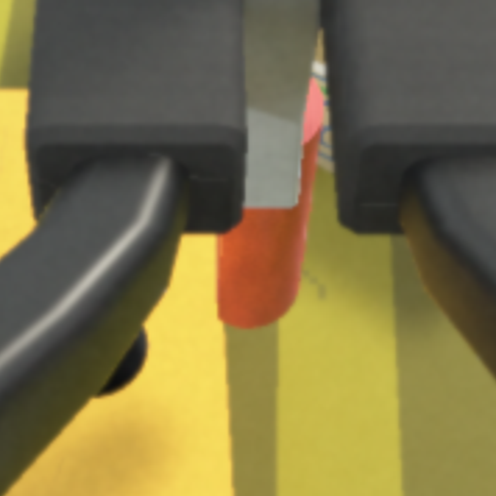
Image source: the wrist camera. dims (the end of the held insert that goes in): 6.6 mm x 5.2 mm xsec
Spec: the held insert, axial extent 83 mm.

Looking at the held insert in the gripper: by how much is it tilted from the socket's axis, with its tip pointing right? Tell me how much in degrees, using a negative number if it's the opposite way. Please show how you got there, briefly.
Tip at (245, 291)
20 mm back along its center line: (261, 105)
If it were straight, that would be at (258, 102)
The difference has a component of 2.6 px right
At about 18.72 px/mm, that's 2.6 / 18.72 = 0.1 mm
Its upper end leans asin(0.1 / 20) = 0° that way
Answer: 0

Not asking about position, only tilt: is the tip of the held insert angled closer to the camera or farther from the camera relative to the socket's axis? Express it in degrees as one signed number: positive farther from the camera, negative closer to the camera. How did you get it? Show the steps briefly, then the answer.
If it were straight, the held insert would be seen about 29° from end-on
It's seen about 29° from end-on
Its upper end leans 29 - 29 = 0°
Answer: 0

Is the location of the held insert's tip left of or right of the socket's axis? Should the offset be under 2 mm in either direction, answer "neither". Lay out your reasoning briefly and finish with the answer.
Tip at (245, 291), socket at (93, 346)
Gap along the axis ≈ 10.3 mm
Pushed straight in, it lands at (239, 368)
Its miss has a component of 146.2 px right
Scale that way ≈ 14.69 px/mm
Offset = 146.2 / 14.69 = 10.0 mm
Answer: right

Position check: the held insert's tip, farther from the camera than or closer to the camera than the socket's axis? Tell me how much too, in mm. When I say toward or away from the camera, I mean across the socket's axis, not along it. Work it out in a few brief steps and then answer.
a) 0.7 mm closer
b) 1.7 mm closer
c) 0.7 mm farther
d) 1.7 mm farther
Tip at (245, 291), socket at (93, 346)
Gap along the axis ≈ 10.3 mm
Pushed straight in, it lands at (239, 368)
Its miss has a component of 22.7 px closer to the camera
Scale that way ≈ 13.72 px/mm
Offset = 22.7 / 13.72 = 1.7 mm
Answer: b

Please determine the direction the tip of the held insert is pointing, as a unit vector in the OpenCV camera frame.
[-0.01, 0.69, 0.72]
